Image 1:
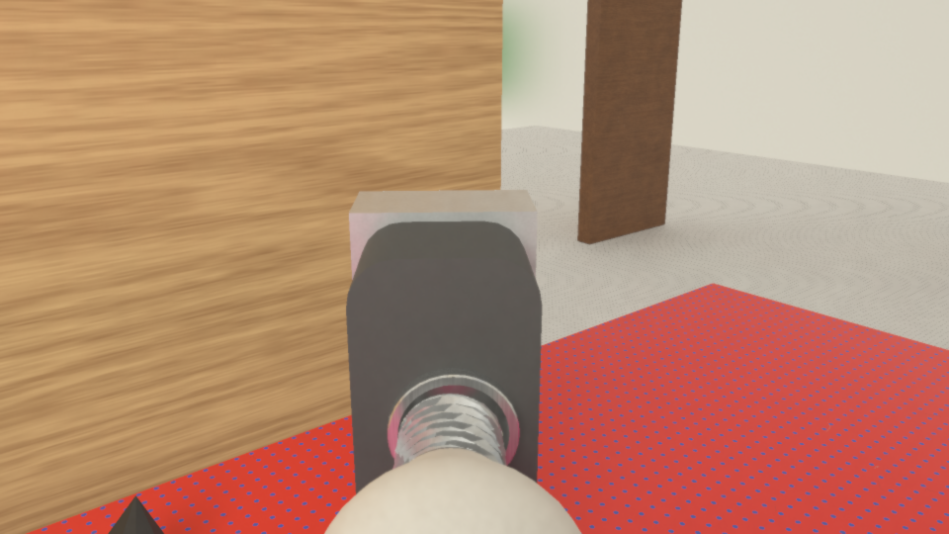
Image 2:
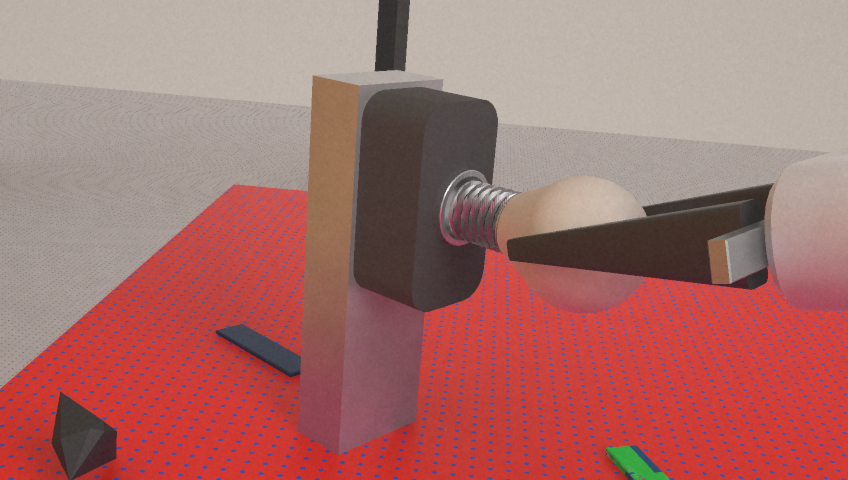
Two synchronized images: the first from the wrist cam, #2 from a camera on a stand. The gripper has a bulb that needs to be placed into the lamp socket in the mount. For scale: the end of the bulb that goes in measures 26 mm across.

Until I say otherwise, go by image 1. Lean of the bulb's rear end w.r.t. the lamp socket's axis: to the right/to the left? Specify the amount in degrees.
0 degrees
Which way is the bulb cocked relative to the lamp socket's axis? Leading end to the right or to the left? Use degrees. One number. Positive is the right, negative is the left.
0
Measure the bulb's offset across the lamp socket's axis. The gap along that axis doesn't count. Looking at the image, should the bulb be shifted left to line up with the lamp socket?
No
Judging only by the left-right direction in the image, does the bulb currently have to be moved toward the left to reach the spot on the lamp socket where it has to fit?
No
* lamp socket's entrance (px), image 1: (453, 435)
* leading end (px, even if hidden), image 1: (449, 438)
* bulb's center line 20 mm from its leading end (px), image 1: (450, 486)
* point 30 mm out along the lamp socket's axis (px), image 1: (455, 509)
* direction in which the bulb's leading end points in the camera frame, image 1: [-0.03, -0.30, 0.95]
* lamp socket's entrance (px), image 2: (466, 208)
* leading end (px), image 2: (467, 209)
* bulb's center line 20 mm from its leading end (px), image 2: (505, 221)
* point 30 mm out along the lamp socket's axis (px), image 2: (524, 226)
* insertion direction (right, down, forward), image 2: [-0.73, -0.25, 0.63]
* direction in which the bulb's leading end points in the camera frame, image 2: [-0.73, -0.25, 0.63]
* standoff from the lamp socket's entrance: 1.4 mm
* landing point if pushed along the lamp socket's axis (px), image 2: (464, 208)
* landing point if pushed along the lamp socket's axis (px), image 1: (449, 435)
